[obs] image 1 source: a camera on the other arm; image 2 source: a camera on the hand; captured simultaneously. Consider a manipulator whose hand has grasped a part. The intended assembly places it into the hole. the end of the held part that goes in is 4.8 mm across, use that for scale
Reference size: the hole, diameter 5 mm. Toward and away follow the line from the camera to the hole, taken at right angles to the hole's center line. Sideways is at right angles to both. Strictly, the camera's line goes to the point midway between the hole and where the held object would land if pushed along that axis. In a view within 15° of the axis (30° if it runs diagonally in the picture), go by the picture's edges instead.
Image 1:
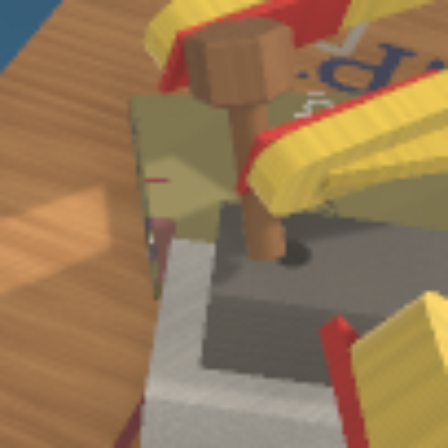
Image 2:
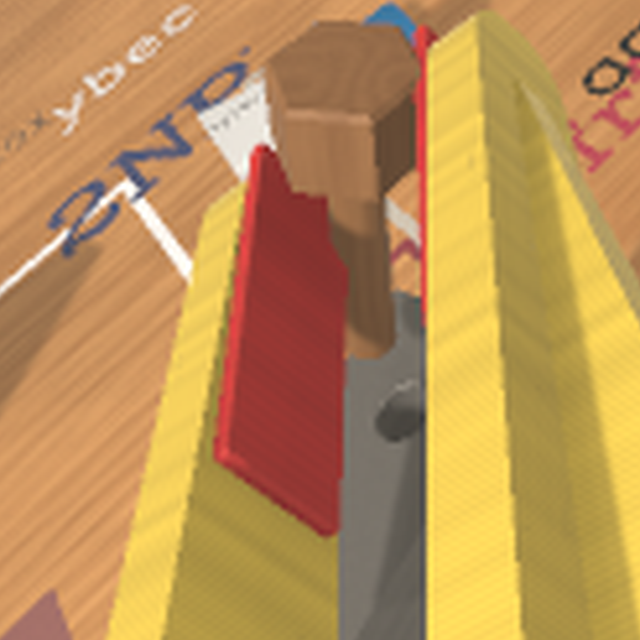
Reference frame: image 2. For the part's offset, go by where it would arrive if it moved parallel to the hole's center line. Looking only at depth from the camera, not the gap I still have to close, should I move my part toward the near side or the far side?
Toward the near side.
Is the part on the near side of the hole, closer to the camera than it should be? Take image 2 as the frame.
No
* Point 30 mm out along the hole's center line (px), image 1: (320, 71)
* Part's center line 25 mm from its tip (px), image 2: (348, 112)
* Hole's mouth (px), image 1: (291, 252)
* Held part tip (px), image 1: (266, 253)
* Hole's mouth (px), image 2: (403, 411)
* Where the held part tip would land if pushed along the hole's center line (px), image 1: (263, 273)
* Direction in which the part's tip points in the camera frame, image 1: [0.16, 0.95, 0.27]
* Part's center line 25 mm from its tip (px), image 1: (240, 65)
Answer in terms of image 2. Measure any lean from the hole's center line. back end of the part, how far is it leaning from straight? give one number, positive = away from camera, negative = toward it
-16°
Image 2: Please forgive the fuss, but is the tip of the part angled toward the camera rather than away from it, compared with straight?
No
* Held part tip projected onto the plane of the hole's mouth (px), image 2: (389, 363)
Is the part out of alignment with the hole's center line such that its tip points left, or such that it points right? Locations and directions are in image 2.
Left
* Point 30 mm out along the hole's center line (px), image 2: (211, 161)
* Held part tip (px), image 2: (369, 336)
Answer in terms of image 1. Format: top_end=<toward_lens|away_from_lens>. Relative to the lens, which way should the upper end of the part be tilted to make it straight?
top_end=toward_lens
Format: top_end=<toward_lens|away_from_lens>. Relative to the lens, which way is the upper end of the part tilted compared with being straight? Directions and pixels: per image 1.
top_end=away_from_lens
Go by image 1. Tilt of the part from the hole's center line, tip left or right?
Right
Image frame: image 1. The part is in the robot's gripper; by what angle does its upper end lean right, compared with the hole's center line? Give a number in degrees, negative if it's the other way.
-15
